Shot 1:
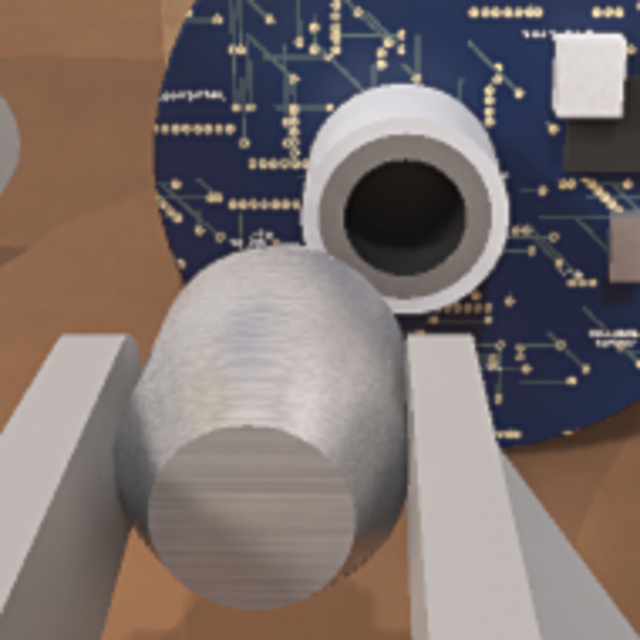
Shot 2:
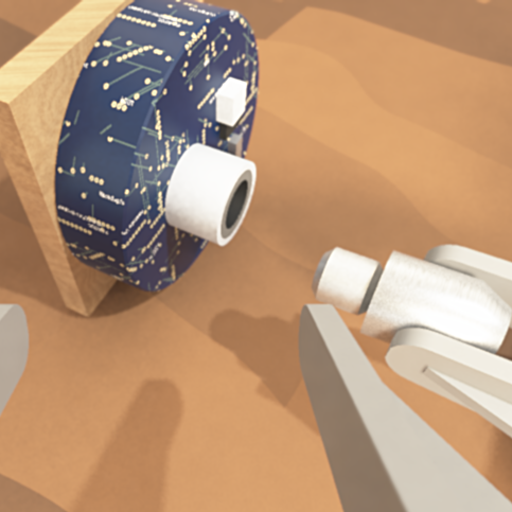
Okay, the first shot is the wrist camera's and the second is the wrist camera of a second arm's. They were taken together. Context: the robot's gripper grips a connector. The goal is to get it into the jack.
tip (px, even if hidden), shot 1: [293, 307]
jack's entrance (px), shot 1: [405, 218]
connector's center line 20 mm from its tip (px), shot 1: [276, 393]
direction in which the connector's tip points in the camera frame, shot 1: [0.01, -0.35, 0.94]
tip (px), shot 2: [319, 271]
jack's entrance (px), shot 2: [236, 204]
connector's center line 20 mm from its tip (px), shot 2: [403, 301]
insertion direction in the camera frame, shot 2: [-0.88, -0.39, 0.26]
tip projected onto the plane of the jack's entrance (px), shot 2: [218, 231]
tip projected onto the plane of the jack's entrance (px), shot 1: [306, 212]
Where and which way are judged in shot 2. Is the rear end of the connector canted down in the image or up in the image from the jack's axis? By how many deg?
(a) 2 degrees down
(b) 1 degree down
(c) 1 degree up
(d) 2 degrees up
d
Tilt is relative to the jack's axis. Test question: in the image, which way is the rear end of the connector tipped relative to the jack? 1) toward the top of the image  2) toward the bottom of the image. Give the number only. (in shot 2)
1
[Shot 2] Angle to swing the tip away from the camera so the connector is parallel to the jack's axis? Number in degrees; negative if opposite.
-3
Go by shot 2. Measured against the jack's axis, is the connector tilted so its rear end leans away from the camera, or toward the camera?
toward
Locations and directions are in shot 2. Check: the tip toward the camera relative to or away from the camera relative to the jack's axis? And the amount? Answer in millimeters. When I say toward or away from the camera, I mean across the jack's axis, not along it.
7.4 mm toward
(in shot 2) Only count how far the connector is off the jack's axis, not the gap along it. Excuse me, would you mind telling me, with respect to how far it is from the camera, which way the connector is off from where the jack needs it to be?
Too near the camera
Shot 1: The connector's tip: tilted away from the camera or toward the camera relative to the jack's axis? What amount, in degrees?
3 degrees away
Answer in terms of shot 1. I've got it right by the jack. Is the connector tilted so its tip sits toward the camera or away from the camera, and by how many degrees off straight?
Tip away from the camera, 3°
